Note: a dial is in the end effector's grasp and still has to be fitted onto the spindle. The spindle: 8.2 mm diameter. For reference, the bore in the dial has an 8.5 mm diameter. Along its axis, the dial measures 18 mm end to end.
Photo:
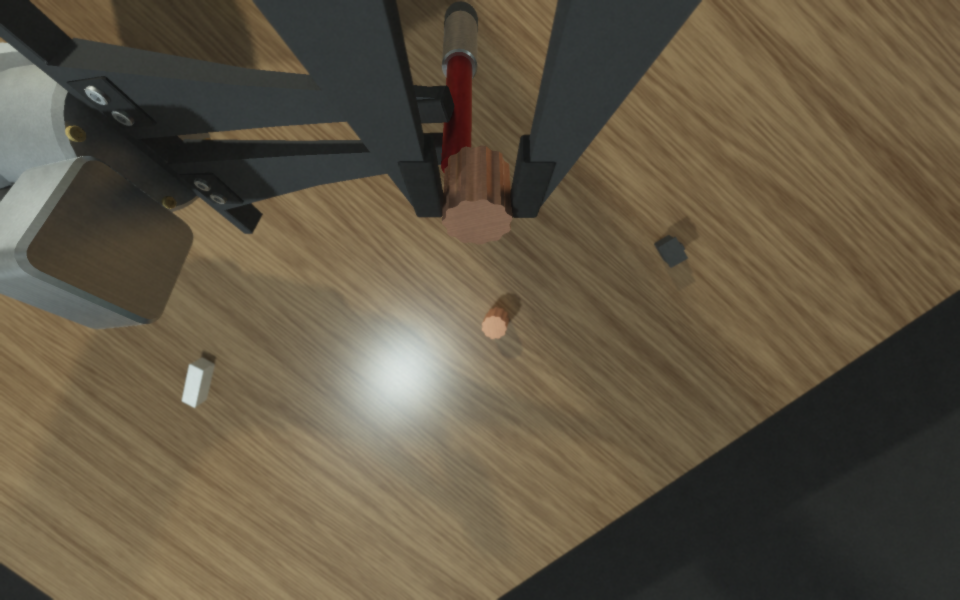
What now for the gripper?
Move the dial 5.7 mm left. Then slide it straight on.
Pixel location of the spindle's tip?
(456, 167)
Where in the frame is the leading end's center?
(477, 171)
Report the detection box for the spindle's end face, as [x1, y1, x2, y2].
[440, 154, 471, 178]
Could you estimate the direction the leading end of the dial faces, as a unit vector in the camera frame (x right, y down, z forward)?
[-0.01, -0.88, 0.47]
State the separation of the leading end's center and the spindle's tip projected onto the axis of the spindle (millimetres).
1.1
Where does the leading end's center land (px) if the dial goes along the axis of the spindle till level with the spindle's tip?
(477, 168)
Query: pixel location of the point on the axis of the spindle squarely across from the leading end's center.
(456, 169)
